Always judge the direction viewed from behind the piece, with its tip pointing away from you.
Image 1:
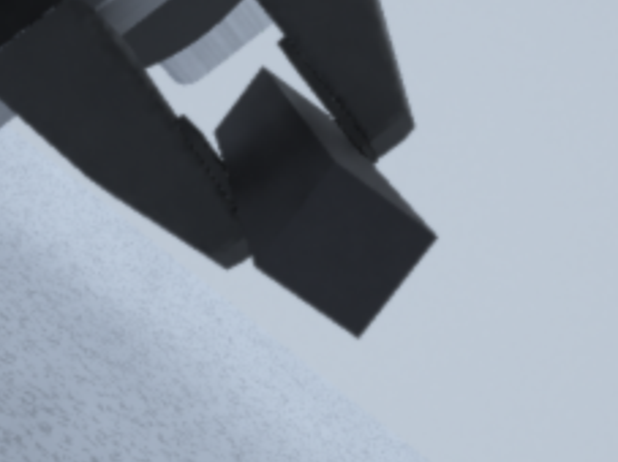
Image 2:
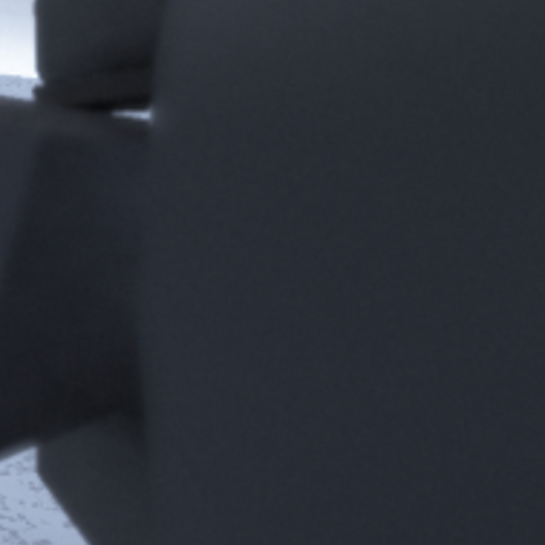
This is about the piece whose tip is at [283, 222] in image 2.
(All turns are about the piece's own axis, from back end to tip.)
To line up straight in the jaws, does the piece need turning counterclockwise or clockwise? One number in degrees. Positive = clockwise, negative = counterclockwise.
-16

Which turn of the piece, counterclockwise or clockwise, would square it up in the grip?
Counterclockwise
